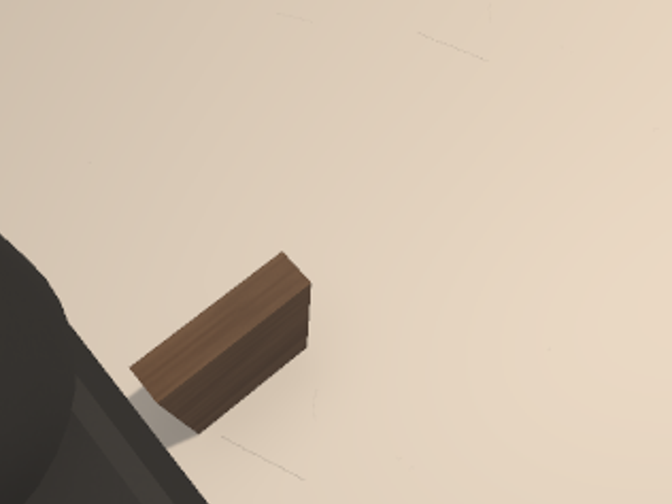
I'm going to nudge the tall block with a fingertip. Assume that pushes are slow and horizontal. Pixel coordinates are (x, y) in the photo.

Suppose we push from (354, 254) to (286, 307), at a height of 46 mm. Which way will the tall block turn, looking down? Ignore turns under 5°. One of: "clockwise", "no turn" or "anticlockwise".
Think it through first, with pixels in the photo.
In the photo, it goes mostly left.
The center of mass is at (234, 355). Projected to the push's height, it's at (232, 350).
The push's line passes through the center of mass.
Pushing left, through the center of mass, slides it with almost no turn.
Answer: no turn
